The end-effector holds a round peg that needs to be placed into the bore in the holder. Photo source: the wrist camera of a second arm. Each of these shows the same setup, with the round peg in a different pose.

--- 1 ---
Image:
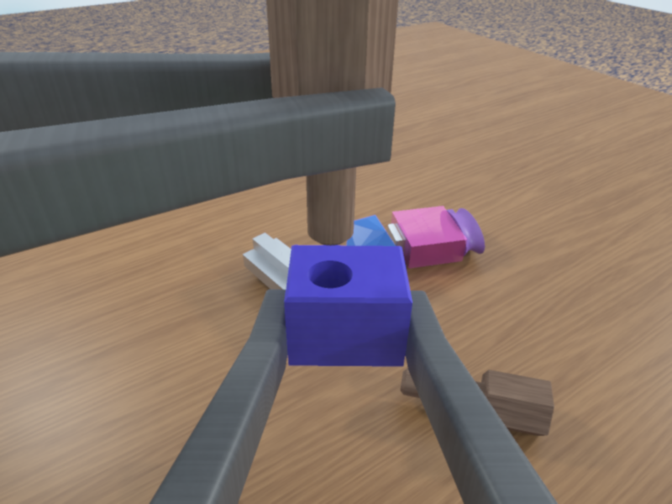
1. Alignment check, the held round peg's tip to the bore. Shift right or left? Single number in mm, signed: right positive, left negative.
0.0
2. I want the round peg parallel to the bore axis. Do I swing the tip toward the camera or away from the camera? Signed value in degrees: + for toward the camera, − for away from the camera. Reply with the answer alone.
0
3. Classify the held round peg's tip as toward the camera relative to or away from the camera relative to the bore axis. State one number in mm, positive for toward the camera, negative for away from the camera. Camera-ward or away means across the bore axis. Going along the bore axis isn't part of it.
0.0
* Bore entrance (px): (330, 273)
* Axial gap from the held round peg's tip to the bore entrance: 14.3 mm

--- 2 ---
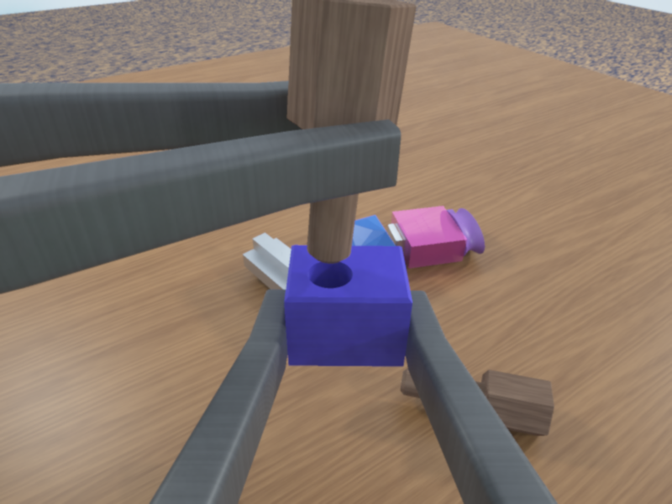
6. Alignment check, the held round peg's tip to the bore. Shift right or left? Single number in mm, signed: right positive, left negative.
0.6
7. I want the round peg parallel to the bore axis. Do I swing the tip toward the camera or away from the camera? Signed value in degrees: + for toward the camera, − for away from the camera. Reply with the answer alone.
-4
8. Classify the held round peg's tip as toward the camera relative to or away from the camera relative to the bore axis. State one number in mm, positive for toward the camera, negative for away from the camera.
-1.6
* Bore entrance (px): (330, 273)
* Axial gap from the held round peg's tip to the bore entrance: 6.2 mm

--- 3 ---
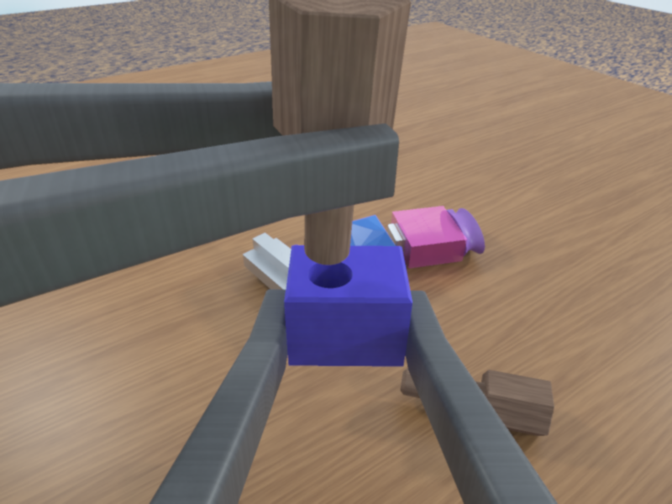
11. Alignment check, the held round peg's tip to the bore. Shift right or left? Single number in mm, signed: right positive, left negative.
1.1
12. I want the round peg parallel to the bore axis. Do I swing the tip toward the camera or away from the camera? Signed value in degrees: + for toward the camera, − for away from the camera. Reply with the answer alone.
6
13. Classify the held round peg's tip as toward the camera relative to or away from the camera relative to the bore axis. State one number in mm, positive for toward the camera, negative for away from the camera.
1.3
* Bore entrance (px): (330, 273)
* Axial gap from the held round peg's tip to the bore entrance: 8.7 mm
